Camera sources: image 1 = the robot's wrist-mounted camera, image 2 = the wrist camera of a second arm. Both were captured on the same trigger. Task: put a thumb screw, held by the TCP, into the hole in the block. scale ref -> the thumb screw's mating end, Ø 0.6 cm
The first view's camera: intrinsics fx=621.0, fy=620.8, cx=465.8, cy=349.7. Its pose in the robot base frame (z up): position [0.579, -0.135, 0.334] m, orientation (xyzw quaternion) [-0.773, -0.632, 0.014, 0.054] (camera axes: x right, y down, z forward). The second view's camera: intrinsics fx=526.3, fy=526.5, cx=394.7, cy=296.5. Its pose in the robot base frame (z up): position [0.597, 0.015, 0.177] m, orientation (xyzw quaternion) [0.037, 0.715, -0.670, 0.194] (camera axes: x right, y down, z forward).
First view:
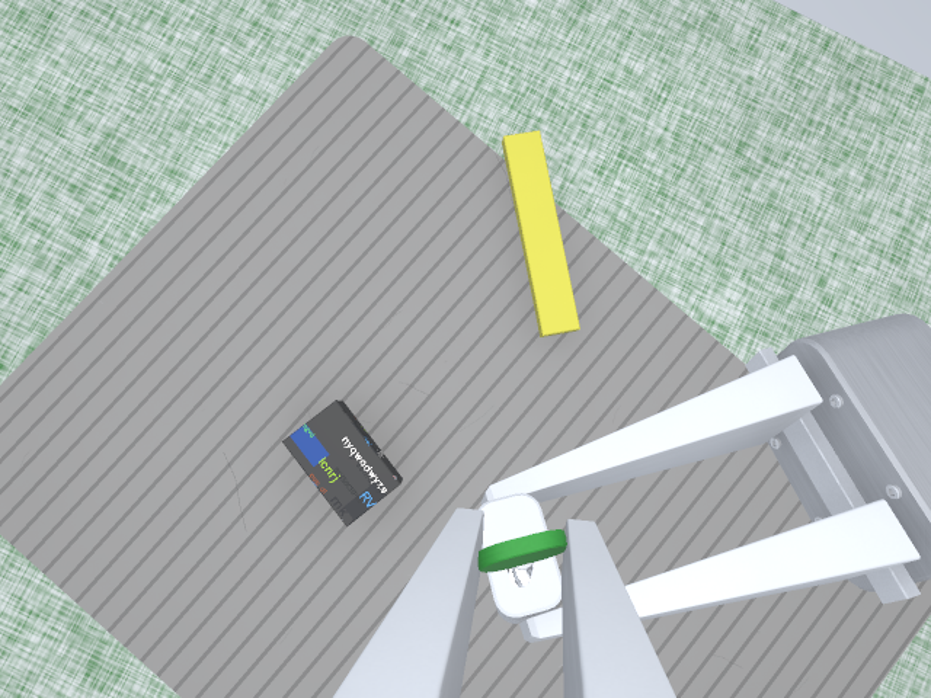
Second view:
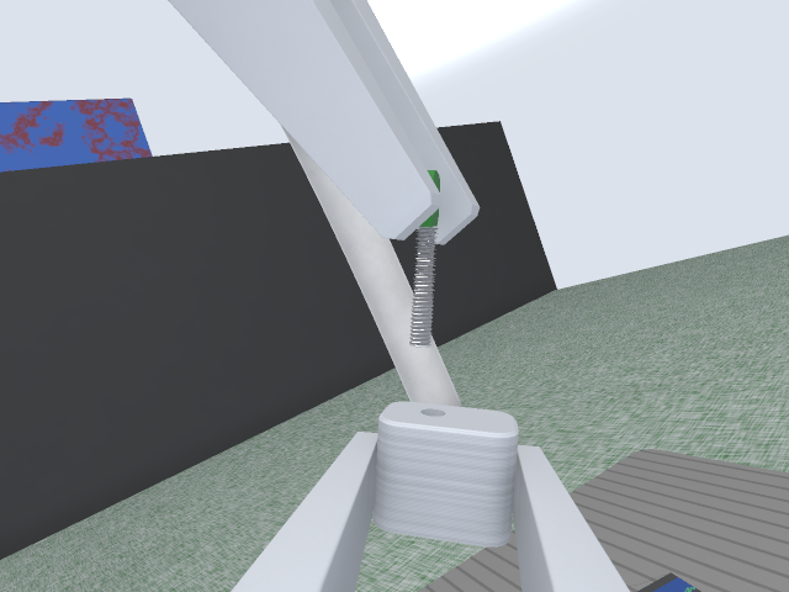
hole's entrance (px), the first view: [517, 567]
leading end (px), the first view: [520, 576]
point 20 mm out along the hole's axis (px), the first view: [518, 556]
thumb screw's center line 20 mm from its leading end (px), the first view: [521, 564]
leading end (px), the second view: [420, 345]
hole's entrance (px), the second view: [433, 412]
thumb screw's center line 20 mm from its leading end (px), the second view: [424, 270]
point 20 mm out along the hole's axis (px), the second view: [437, 338]
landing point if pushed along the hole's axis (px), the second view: [416, 409]
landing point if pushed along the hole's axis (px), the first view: [519, 584]
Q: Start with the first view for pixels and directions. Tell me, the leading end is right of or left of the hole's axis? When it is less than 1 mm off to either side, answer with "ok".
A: ok
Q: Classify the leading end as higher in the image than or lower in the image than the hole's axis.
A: lower
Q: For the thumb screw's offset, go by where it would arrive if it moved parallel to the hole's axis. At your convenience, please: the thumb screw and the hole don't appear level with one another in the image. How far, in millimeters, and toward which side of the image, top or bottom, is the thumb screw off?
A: Toward the bottom, 4.7 mm
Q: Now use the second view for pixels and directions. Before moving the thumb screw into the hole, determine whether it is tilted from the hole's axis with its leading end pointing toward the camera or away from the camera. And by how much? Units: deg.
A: 0°
